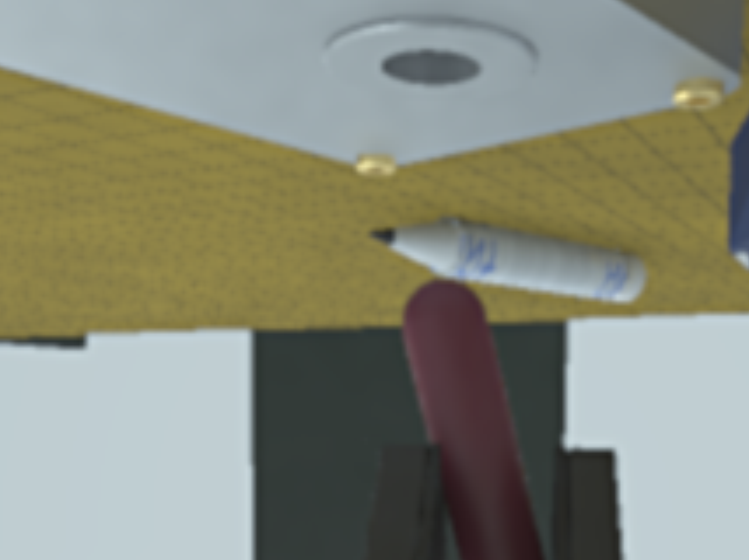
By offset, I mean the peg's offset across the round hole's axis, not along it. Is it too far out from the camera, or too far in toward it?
Too far out from the camera, 12.2 mm.
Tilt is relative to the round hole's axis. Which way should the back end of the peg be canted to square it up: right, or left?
It should be canted left.
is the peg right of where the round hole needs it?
yes
